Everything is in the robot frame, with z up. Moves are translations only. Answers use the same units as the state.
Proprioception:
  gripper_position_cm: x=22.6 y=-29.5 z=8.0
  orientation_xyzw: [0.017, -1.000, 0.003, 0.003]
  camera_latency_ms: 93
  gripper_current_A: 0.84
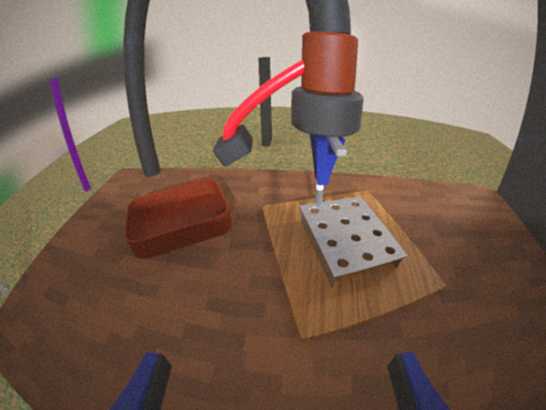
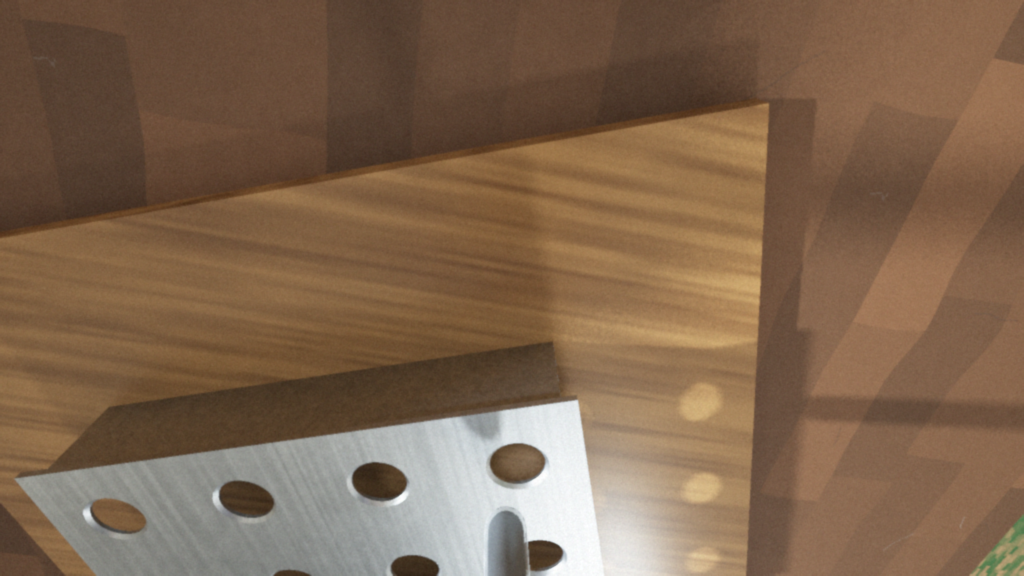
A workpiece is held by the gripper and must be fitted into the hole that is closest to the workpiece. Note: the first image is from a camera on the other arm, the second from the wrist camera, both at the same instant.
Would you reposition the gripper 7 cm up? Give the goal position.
x=22.6 y=-29.5 z=15.0
